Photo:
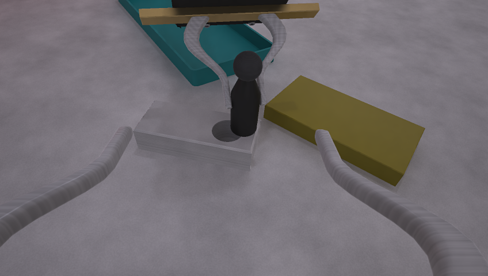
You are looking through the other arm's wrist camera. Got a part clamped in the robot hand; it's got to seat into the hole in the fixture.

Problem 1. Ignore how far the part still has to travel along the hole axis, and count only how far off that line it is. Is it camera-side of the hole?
No.
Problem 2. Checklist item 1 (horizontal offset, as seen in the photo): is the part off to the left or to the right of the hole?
Right
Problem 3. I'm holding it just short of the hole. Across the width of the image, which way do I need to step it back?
To the left.
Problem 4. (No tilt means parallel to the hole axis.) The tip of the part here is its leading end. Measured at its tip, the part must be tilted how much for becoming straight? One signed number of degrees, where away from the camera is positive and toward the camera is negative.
-5°
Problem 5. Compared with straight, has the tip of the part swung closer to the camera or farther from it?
farther
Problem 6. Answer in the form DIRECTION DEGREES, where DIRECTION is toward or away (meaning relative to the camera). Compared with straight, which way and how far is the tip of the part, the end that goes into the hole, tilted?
away 5
